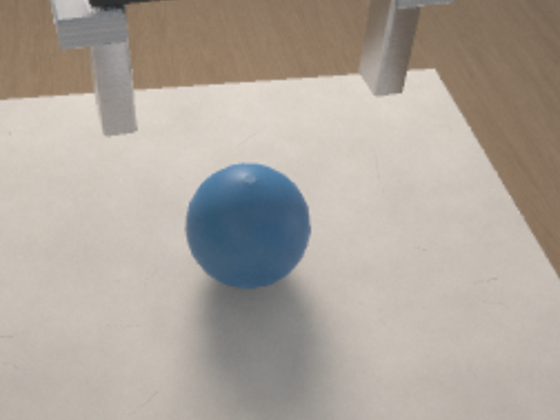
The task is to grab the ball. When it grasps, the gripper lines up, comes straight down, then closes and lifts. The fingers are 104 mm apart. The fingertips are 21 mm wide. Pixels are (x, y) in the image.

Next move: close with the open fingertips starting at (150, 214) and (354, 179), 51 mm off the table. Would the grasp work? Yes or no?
No
